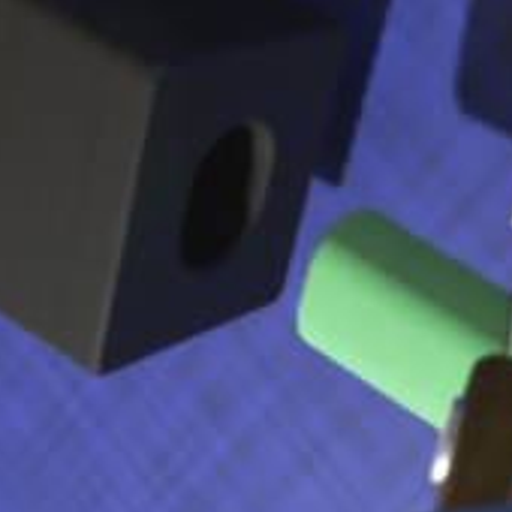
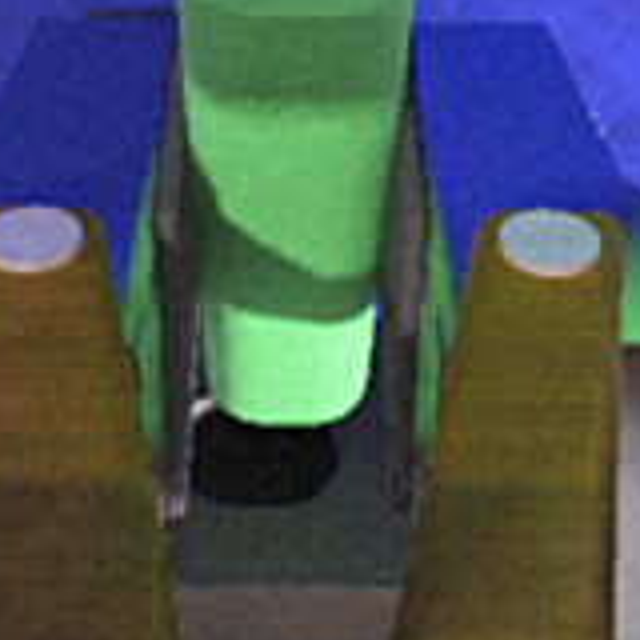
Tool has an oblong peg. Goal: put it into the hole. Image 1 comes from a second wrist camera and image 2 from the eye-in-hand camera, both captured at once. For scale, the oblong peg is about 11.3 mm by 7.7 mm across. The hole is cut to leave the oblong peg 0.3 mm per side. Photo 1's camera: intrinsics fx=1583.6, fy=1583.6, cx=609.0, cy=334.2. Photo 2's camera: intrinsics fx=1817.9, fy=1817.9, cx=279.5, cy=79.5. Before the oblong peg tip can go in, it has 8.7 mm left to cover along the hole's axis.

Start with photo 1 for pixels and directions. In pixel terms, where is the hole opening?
[227, 199]
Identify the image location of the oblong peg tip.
[332, 270]
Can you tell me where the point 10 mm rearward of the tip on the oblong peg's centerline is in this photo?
[438, 337]
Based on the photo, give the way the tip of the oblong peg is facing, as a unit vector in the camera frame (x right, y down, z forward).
[-0.81, -0.49, 0.32]
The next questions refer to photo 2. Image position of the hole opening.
[257, 448]
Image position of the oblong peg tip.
[286, 373]
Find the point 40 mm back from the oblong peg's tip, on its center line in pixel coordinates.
[293, 93]
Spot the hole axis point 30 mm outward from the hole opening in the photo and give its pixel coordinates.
[253, 266]
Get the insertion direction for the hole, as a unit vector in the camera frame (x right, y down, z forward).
[0.00, 0.54, 0.84]
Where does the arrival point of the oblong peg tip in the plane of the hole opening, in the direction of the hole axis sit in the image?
[285, 420]
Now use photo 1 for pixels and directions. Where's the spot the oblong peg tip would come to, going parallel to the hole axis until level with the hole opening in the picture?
[241, 216]
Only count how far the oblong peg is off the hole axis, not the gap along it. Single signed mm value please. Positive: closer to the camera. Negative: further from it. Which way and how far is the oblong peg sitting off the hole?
-3
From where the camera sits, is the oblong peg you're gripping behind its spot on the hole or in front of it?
Behind
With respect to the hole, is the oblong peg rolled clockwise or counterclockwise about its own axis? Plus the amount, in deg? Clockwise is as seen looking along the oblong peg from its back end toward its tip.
0°
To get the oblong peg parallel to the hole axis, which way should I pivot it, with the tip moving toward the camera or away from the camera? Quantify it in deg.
Toward, 2°
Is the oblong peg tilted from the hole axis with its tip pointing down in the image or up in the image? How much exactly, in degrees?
Up, 1°
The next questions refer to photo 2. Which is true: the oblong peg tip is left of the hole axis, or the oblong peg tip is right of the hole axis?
Right
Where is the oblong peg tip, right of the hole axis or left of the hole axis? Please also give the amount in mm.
Right, 2 mm
